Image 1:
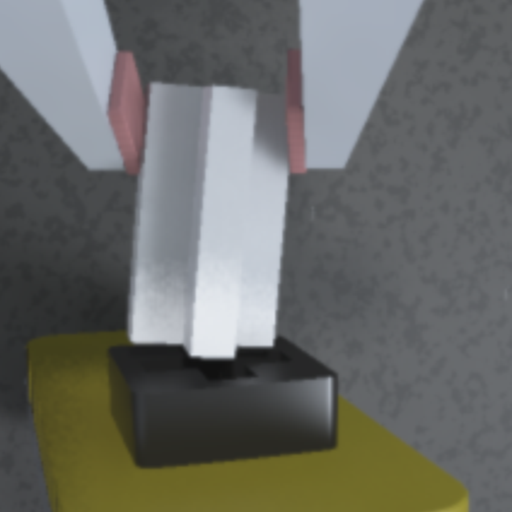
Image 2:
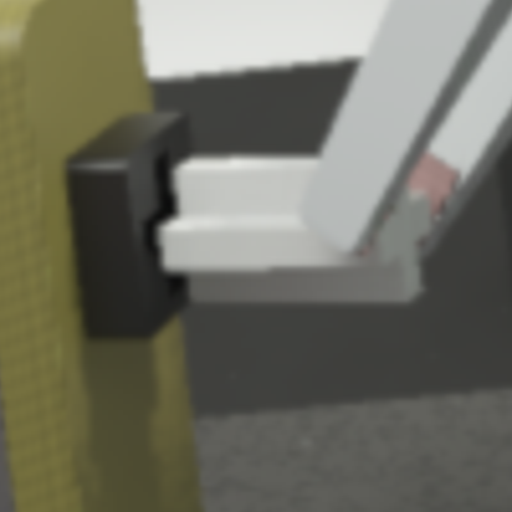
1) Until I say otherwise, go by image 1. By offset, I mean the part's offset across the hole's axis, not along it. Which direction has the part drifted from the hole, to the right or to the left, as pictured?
It has drifted to the left.
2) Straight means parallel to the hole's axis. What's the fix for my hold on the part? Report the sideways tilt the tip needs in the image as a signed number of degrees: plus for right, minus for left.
5.4°
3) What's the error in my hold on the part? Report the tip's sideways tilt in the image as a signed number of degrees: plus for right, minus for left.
-5.4°
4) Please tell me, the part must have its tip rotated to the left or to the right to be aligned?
To the right.
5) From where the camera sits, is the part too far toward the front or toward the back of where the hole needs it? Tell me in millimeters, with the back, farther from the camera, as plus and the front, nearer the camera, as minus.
+1 mm
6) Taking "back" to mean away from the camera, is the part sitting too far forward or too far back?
too far back
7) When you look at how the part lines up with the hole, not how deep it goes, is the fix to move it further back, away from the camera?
No
